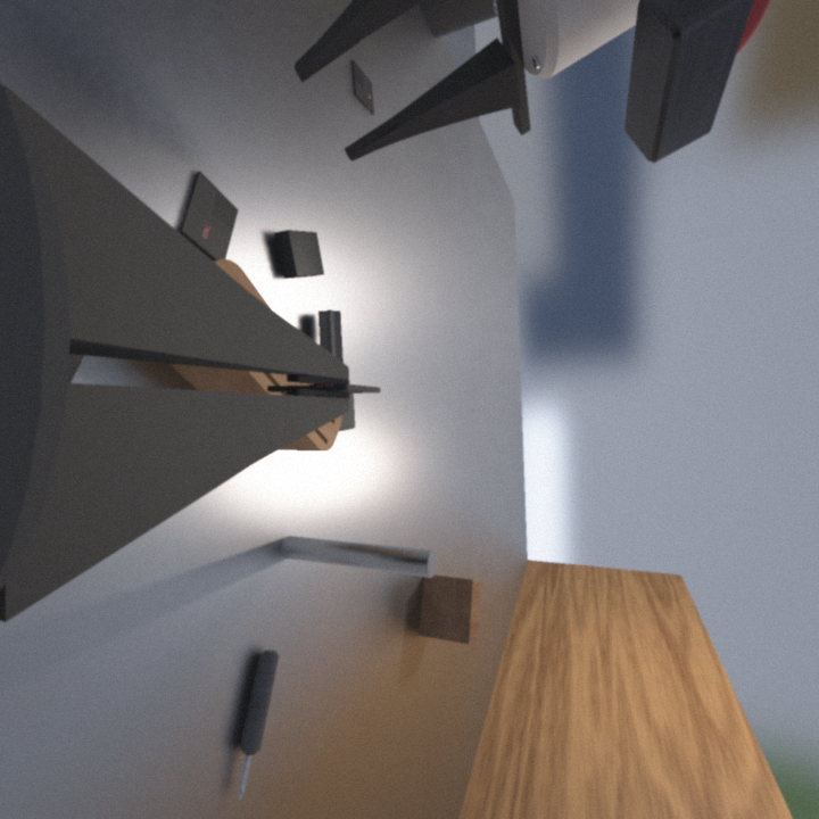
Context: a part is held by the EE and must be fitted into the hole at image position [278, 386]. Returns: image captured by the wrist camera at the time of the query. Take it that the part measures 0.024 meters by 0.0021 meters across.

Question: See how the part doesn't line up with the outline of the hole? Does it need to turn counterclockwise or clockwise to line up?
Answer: clockwise
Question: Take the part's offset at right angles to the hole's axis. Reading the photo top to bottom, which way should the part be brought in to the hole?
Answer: Toward the top
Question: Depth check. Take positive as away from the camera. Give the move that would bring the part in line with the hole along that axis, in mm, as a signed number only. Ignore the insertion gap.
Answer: +18.9
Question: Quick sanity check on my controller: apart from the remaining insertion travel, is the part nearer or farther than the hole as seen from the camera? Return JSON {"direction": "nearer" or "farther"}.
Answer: {"direction": "nearer"}
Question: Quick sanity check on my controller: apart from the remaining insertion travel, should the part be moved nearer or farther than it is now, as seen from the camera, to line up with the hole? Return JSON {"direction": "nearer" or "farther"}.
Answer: {"direction": "farther"}
